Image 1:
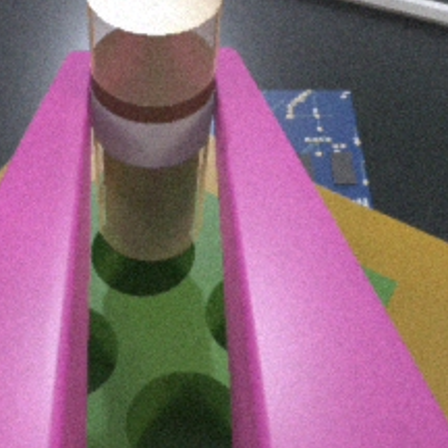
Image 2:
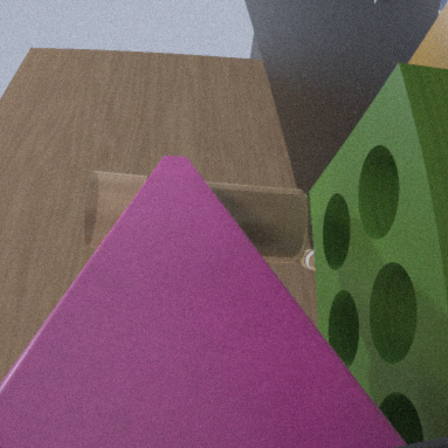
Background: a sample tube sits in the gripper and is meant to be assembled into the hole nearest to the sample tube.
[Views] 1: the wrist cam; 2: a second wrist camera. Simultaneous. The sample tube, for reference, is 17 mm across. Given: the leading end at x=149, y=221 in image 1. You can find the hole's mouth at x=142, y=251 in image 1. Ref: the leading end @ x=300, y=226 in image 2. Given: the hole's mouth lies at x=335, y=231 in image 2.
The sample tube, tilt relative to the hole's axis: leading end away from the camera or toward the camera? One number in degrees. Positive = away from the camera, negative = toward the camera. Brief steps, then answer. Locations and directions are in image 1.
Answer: If it were straight, the sample tube would be seen about 36° from end-on
It's seen about 37° from end-on
Its rear end leans 37 - 36 = 1° away from the camera, so its leading end points toward the camera
Final answer: -1
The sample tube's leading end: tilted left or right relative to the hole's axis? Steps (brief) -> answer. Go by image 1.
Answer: Leading end at x=149, y=221
30 mm back along its center line: x=152, y=90
If it were straight, that would be at x=146, y=94
The difference has a component of 6.3 px right
At about 7.25 px/mm, that's 6.3 / 7.25 = 0.9 mm
Its rear end leans asin(0.9 / 30) = 2° that way, so its leading end points left
Final answer: Left
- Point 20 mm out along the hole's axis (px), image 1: x=139, y=180
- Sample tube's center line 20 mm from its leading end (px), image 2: x=213, y=220
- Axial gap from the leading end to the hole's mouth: 9.0 mm
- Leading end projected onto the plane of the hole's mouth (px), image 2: x=336, y=227
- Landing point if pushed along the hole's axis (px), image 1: x=150, y=251
